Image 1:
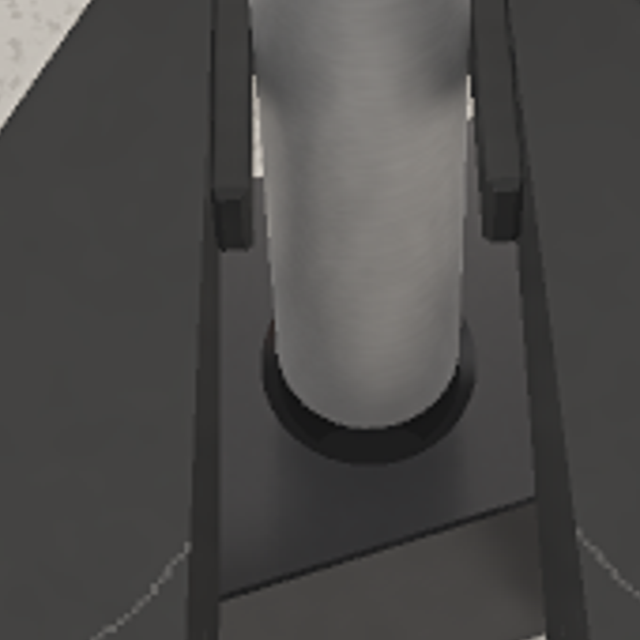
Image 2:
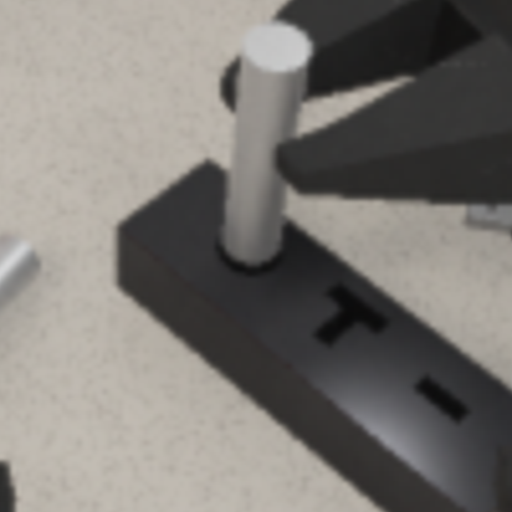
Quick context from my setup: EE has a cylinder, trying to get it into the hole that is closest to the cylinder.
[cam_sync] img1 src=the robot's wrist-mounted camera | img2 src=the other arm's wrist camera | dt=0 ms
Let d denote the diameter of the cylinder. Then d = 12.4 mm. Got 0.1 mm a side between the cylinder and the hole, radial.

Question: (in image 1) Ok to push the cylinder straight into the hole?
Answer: Yes. It's lined up and straight, so slide it straight in.
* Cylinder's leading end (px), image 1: (368, 341)
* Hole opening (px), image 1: (368, 361)
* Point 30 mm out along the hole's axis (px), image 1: (362, 111)
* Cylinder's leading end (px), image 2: (251, 240)
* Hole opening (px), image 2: (250, 248)
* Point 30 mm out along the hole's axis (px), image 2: (262, 156)
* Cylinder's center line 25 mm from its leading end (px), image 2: (261, 163)
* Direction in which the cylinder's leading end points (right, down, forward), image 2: [-0.07, 0.61, 0.79]
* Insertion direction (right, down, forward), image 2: [-0.07, 0.61, 0.79]
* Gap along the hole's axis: 2.7 mm
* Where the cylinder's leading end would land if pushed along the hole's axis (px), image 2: (250, 248)
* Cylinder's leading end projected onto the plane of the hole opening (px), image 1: (368, 361)
